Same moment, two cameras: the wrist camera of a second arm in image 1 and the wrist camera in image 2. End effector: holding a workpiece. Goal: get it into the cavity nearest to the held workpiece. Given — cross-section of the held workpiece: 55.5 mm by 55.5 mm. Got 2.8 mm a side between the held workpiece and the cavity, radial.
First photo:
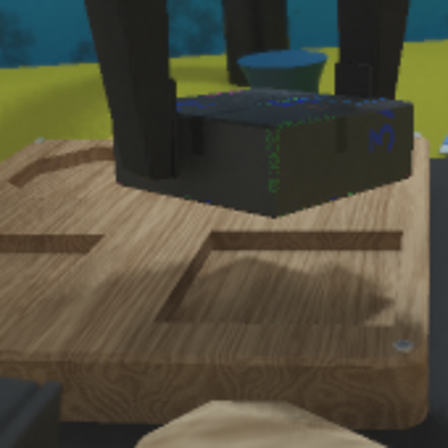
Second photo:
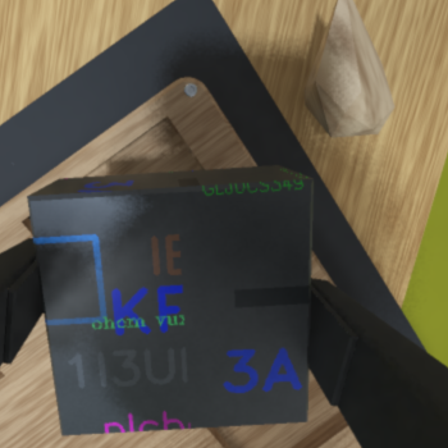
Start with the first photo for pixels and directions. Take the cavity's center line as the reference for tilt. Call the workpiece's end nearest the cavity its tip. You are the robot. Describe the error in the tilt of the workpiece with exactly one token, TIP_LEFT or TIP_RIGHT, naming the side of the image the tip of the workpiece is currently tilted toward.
TIP_LEFT

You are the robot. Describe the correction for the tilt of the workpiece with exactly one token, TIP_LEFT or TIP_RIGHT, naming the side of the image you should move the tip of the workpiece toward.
TIP_RIGHT

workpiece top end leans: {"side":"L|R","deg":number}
{"side":"R","deg":3}

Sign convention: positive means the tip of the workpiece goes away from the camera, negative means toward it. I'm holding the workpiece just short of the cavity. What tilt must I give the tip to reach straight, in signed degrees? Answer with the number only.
6

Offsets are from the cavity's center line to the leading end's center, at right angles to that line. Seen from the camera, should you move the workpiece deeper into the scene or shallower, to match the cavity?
Deeper

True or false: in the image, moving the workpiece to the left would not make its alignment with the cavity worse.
False

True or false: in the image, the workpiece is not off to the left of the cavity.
False
